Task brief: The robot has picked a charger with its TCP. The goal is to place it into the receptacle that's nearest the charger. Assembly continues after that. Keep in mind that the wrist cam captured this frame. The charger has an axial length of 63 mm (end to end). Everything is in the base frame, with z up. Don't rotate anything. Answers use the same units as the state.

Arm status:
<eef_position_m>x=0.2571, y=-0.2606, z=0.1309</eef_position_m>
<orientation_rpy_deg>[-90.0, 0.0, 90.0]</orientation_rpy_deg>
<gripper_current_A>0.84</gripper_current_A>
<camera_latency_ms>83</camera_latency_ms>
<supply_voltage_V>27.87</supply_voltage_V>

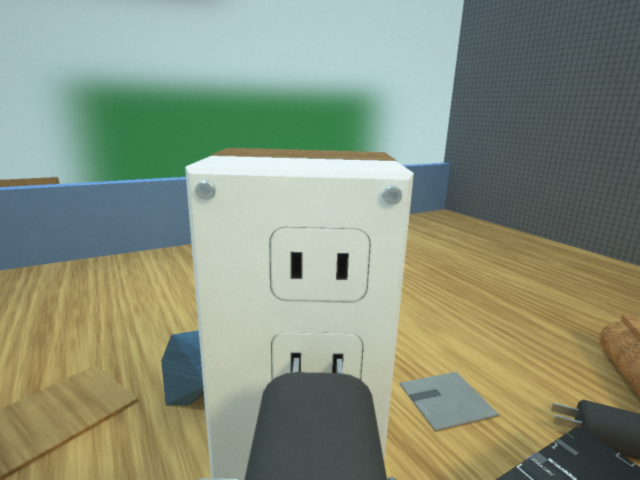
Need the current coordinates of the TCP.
x=0.2571, y=-0.2606, z=0.1309
